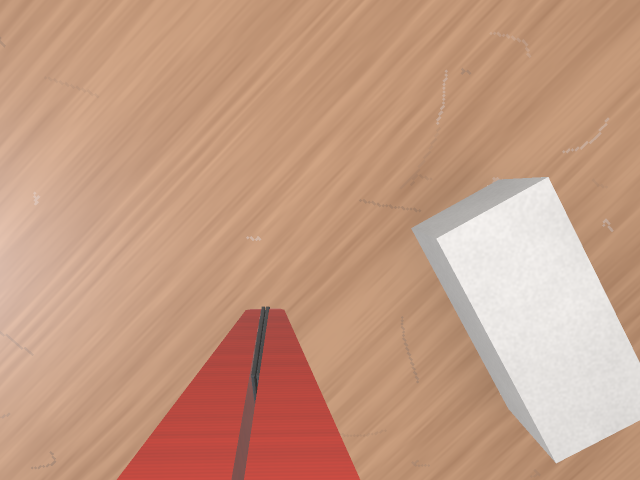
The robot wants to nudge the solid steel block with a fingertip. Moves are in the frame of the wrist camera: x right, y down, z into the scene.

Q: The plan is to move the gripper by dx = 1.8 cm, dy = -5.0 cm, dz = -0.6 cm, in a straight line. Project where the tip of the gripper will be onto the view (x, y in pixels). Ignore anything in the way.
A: [362, 53]

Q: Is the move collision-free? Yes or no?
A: Yes
